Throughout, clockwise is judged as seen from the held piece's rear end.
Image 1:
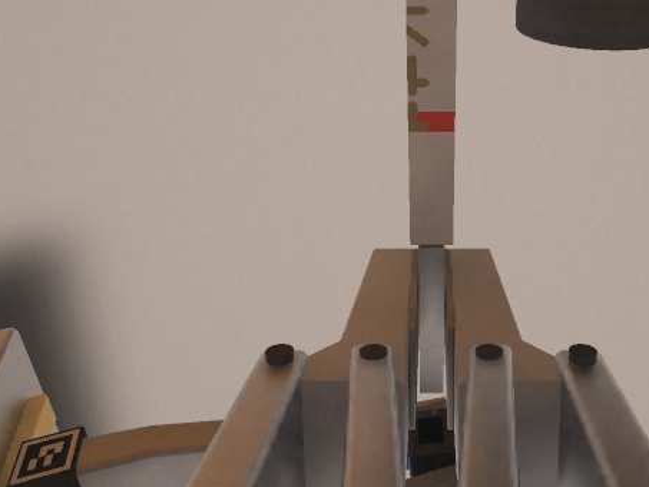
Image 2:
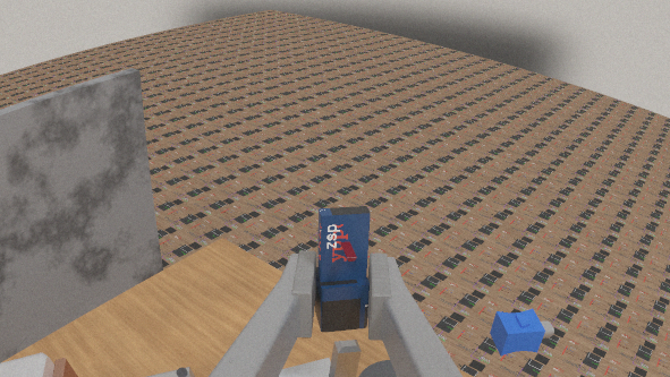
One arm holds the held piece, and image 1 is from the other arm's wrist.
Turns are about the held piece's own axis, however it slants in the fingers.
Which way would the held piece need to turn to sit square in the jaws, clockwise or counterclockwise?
clockwise
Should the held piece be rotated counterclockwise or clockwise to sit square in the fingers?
clockwise
